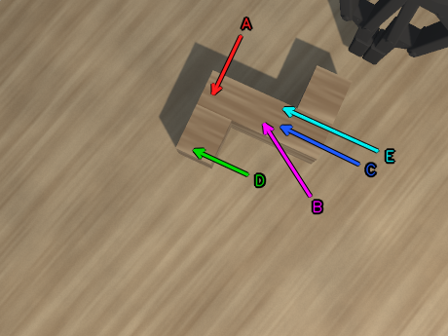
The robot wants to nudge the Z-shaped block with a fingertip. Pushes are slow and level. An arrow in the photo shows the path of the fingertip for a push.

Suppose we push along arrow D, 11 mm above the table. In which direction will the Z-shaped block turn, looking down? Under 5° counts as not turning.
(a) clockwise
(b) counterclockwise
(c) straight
a

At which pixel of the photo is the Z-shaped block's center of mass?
(263, 118)

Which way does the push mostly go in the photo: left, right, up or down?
left

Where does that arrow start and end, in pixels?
From (247, 174) to (194, 150)
